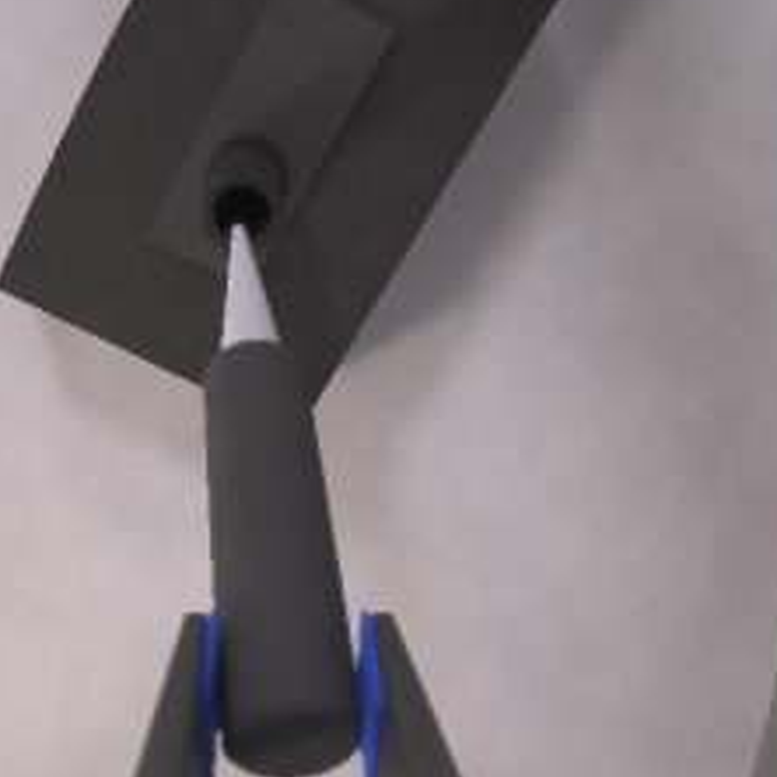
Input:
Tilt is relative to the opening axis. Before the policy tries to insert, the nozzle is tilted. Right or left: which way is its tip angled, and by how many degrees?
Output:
Left, 4 degrees
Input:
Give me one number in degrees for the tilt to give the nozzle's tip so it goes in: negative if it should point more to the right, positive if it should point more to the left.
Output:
-4°
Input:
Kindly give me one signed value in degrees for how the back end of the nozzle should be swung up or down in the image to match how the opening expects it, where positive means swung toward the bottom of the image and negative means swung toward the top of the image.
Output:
-17°
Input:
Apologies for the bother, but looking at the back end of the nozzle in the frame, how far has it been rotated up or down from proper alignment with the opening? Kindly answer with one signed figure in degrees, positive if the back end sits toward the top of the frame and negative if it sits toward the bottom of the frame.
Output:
-17°
